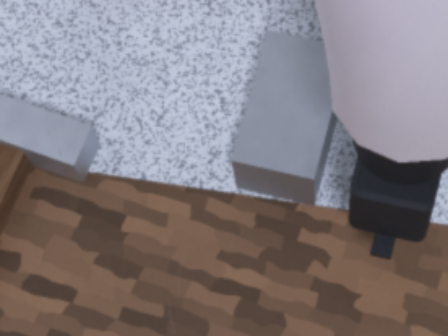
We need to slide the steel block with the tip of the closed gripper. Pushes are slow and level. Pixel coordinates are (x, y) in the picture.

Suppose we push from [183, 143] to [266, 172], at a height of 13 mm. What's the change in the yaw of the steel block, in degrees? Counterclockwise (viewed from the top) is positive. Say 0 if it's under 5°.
27
